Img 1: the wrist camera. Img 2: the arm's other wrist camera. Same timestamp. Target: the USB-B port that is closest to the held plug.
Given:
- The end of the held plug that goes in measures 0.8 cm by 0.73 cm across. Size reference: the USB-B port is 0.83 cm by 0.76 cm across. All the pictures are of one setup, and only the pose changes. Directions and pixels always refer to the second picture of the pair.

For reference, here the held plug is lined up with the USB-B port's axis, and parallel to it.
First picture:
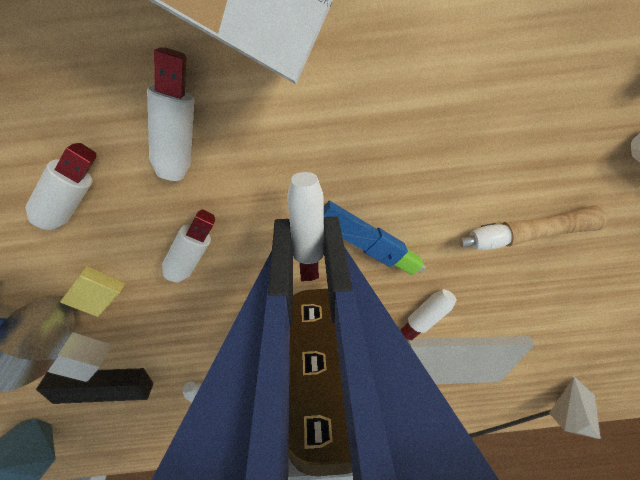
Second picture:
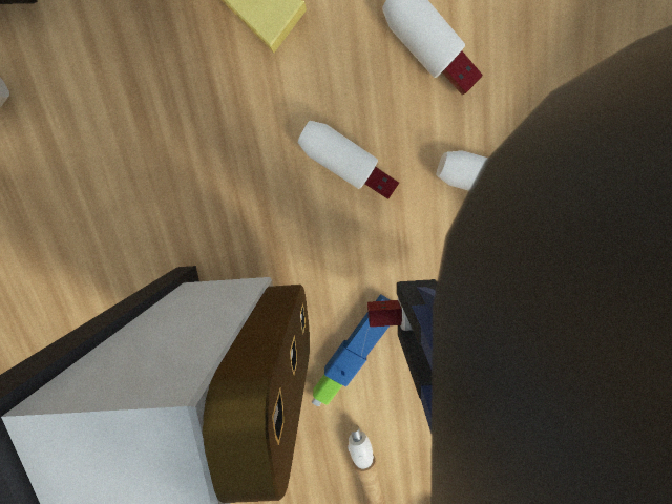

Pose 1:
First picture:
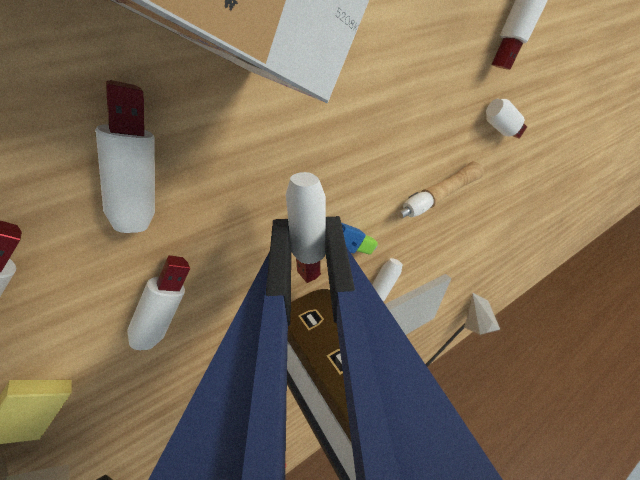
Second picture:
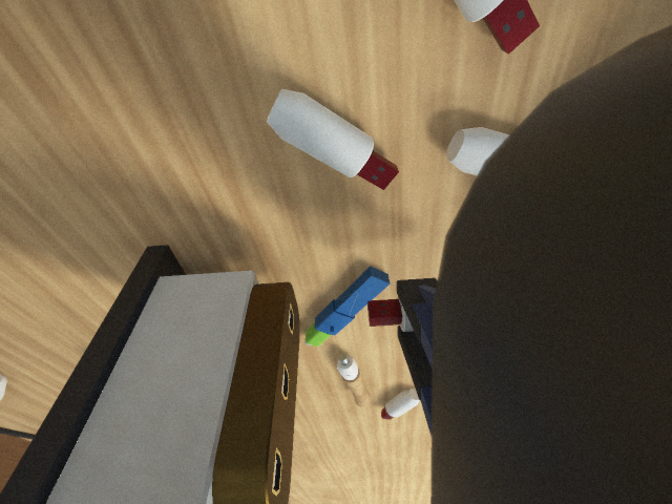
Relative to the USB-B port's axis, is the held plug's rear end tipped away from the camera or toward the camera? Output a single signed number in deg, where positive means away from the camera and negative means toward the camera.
0

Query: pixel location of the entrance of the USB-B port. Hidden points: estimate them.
(291, 319)

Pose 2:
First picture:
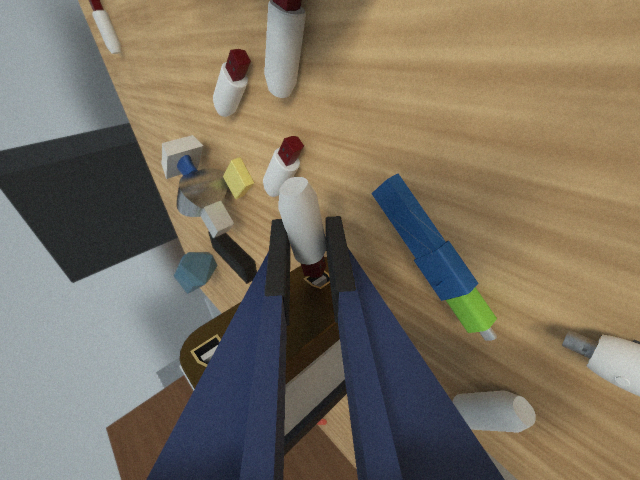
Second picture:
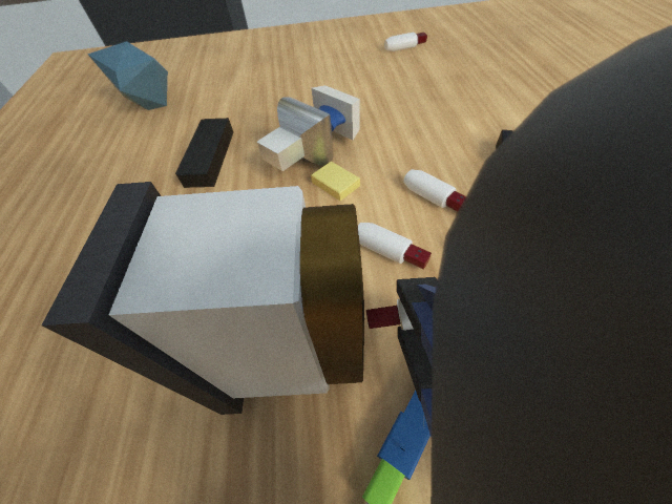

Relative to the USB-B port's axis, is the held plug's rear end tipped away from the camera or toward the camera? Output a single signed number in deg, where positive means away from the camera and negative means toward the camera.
-10

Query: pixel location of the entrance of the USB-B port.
(358, 324)

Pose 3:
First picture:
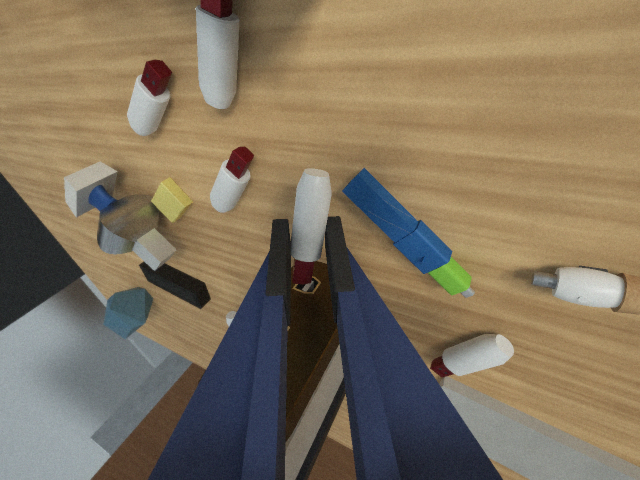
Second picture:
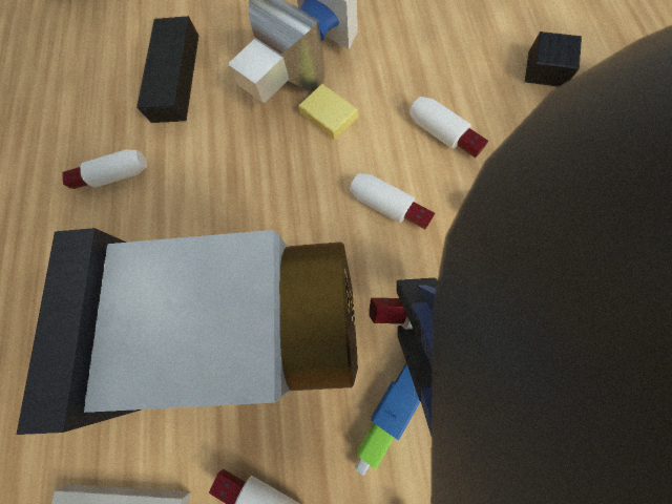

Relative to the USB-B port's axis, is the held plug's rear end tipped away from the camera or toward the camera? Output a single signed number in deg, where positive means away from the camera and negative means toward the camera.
16

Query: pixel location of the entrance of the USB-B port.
(353, 313)

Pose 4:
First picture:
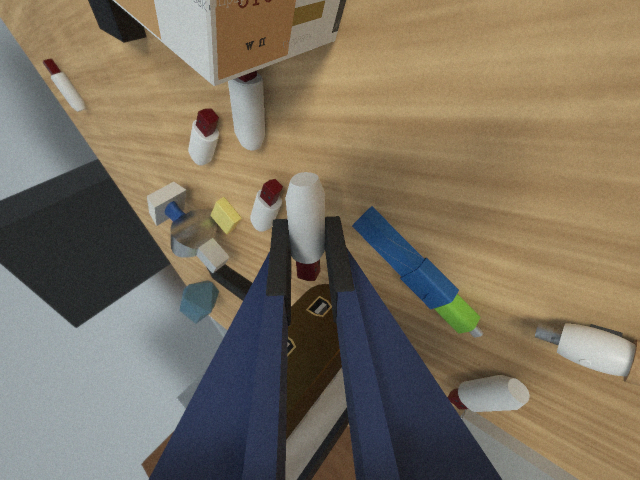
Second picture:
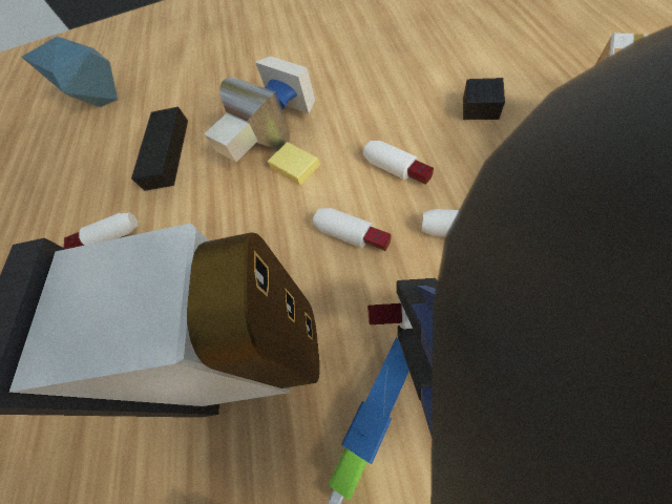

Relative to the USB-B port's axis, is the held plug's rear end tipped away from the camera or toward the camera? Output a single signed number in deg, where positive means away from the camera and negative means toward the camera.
4

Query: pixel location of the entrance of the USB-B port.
(309, 326)

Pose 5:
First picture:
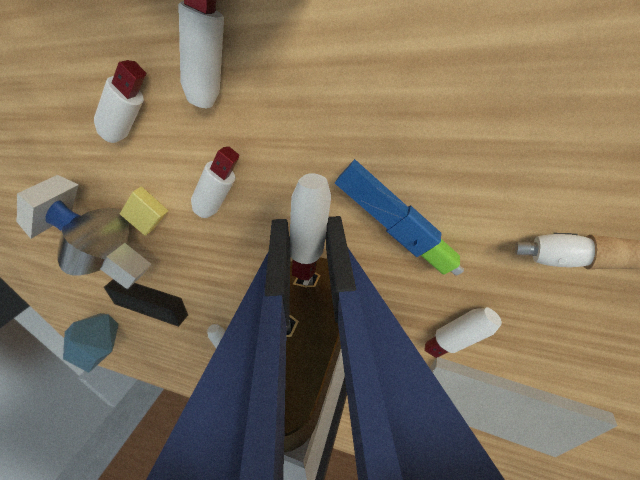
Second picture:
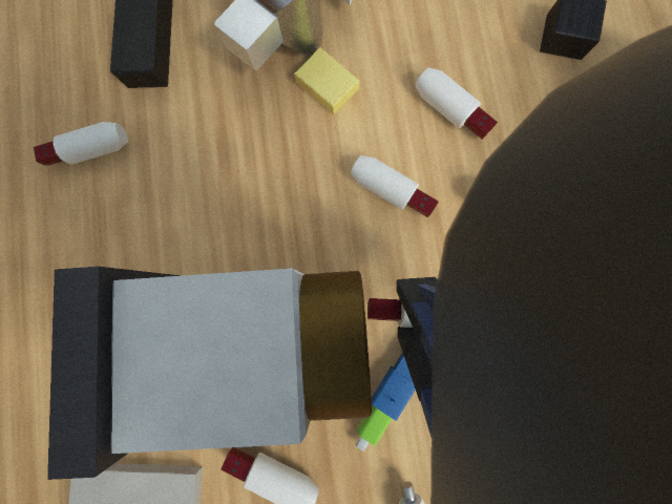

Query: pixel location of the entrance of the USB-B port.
(357, 311)
